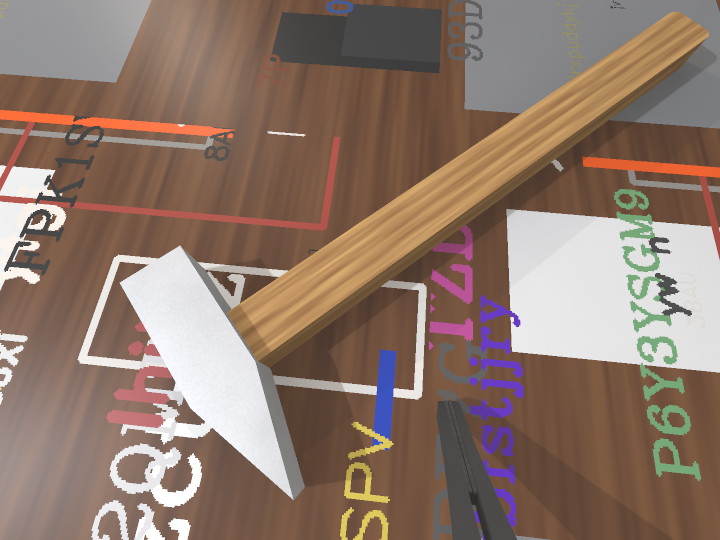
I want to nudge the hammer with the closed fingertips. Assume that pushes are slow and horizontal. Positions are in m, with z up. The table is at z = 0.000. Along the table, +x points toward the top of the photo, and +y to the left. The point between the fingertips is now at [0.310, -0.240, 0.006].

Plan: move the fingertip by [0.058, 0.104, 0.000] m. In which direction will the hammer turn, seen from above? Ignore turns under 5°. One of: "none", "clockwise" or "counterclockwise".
counterclockwise

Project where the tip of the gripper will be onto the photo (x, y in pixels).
[175, 253]
